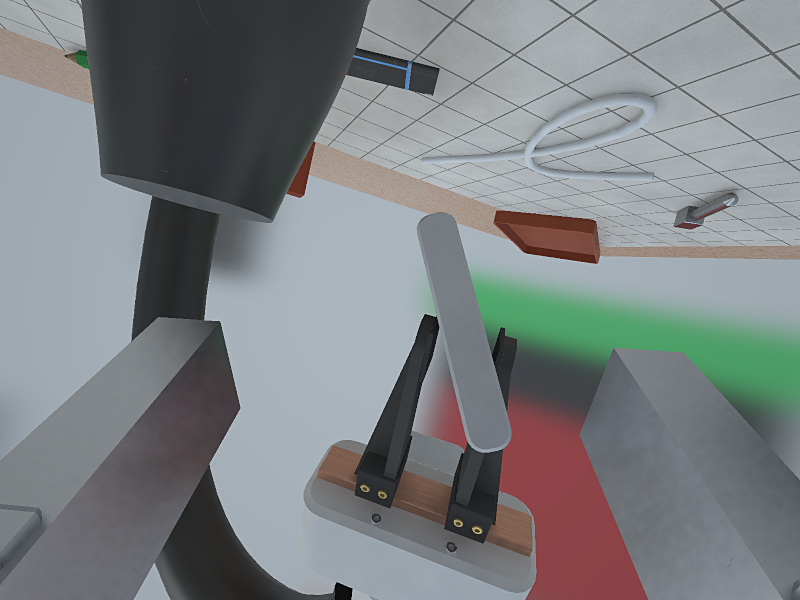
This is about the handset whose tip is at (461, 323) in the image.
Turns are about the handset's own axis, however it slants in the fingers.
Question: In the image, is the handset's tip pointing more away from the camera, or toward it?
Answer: Toward

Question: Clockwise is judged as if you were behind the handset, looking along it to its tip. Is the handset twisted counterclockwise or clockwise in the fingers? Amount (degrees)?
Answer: Clockwise, 28.9°

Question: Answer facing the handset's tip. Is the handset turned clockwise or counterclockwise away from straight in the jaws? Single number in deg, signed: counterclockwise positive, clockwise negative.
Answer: 28.9
